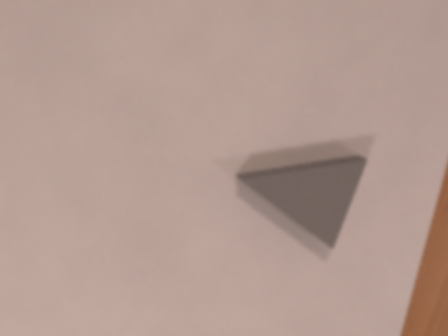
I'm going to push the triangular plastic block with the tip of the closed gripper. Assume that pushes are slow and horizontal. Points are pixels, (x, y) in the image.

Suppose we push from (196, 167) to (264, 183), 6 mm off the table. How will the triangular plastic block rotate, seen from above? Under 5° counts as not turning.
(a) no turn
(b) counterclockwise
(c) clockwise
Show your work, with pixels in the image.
In the image, it goes mostly right.
The center of mass is at (310, 194).
The push's line passes through the center of mass.
Pushing right, through the center of mass, slides it with almost no turn.
Answer: a
